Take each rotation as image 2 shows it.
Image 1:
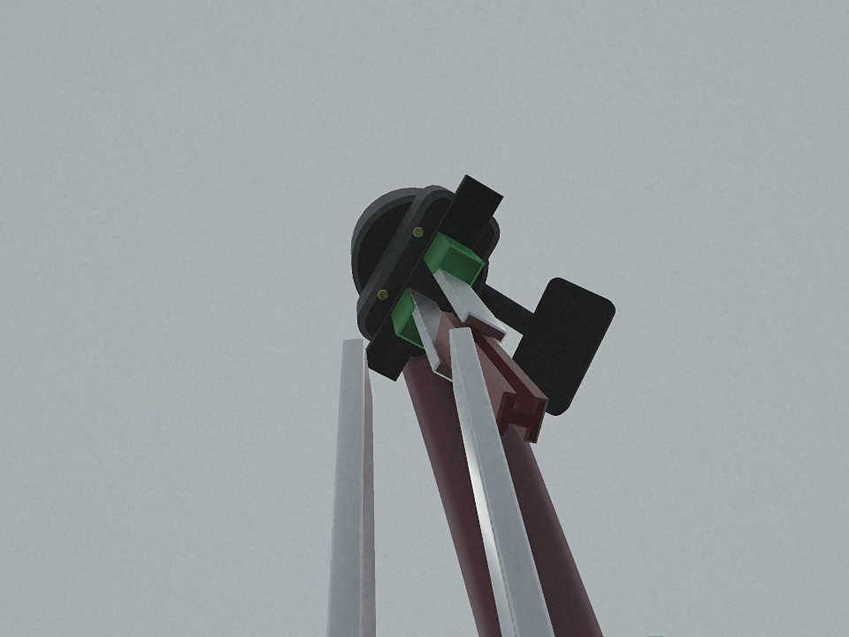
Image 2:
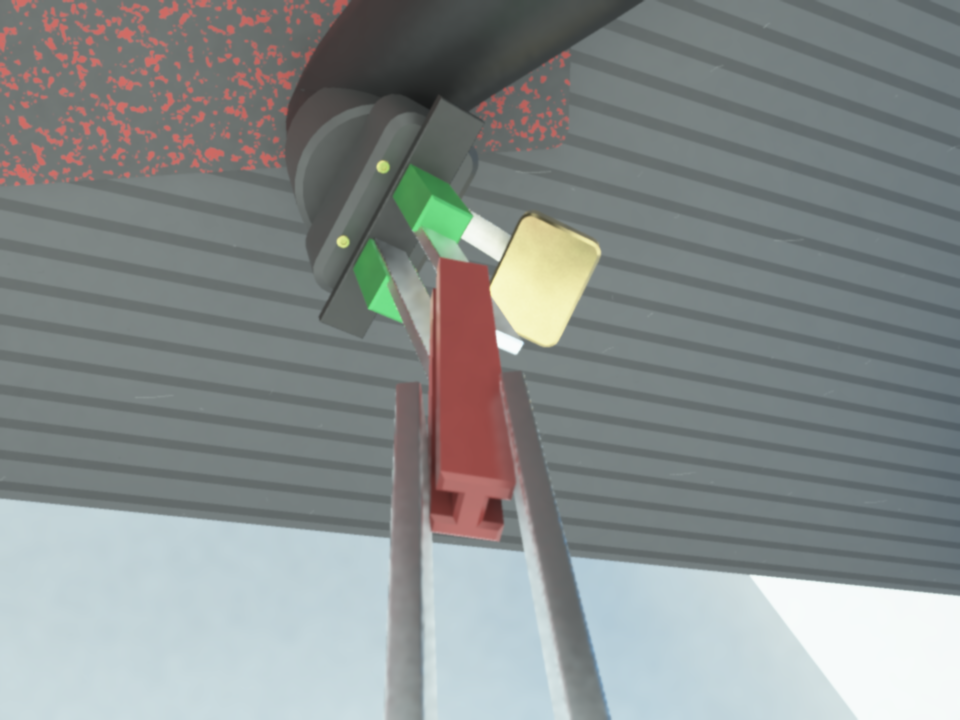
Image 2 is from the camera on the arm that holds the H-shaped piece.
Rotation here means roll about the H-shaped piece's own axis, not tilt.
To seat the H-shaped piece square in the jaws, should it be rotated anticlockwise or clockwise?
Anticlockwise
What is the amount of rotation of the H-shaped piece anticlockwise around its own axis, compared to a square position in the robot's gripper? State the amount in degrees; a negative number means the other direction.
-17
